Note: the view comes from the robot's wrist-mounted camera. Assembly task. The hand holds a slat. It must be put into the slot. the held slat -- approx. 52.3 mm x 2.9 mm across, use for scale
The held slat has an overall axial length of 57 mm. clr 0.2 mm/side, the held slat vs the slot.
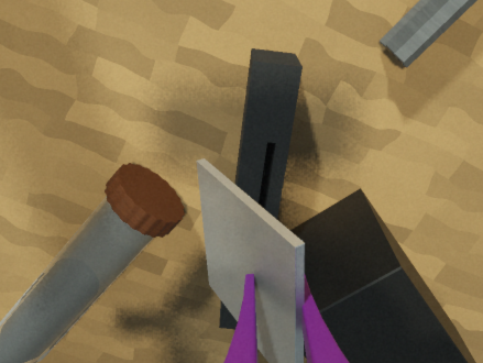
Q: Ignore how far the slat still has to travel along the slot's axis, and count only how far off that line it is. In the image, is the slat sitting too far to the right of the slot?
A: No
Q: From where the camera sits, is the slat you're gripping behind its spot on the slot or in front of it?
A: In front
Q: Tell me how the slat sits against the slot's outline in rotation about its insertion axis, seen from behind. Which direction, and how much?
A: Counterclockwise, 10 degrees
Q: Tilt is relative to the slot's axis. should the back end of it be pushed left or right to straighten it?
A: left
